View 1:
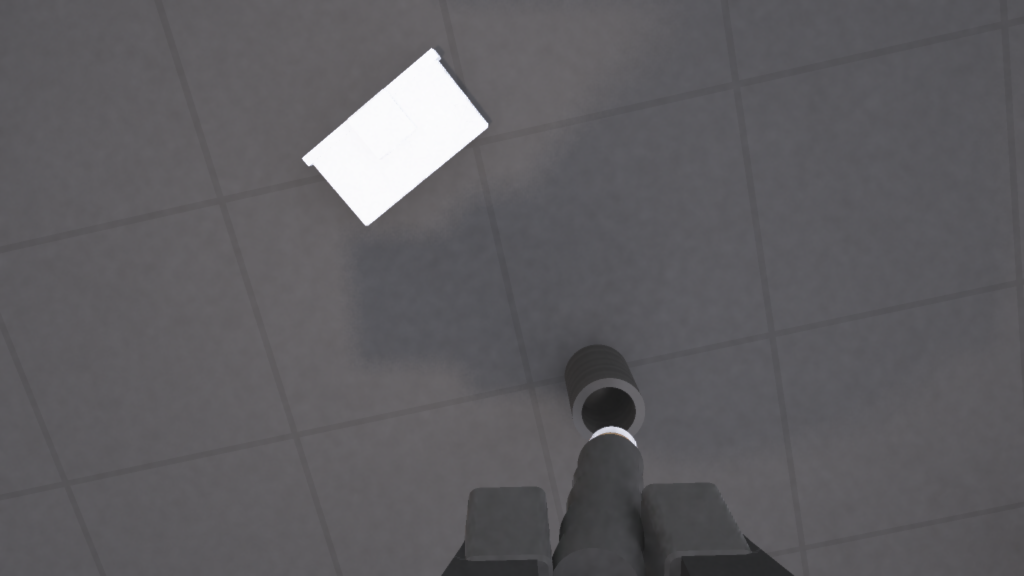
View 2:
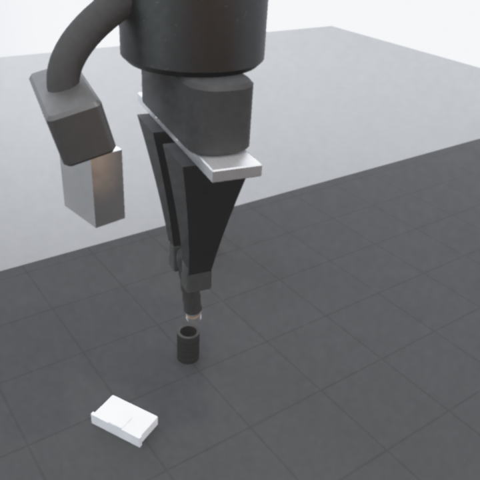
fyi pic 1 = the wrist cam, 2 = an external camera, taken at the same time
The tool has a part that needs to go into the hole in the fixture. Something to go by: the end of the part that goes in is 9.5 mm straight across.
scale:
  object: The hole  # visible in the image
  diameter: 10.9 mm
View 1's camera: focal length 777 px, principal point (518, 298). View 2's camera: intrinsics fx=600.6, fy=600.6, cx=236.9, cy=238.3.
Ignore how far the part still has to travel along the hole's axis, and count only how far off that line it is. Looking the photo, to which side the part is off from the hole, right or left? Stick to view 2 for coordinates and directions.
Right
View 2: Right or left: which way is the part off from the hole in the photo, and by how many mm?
Right, 3.8 mm
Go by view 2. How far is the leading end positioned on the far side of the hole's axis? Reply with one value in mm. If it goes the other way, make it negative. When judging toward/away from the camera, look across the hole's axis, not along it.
+1.6
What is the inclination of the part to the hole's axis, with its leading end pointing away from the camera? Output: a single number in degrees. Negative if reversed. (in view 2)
+12
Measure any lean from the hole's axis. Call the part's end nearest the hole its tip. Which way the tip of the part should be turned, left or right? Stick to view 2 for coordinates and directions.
It should be turned to the left.
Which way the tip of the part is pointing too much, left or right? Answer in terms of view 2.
It points too much to the right.
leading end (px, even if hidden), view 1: (613, 444)
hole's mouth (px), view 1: (608, 412)
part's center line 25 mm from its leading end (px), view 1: (608, 486)
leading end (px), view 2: (194, 322)
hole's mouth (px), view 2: (188, 331)
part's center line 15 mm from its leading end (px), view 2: (192, 307)
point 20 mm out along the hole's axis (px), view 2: (188, 306)
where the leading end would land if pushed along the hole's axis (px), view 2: (194, 329)
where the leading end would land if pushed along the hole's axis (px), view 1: (609, 431)
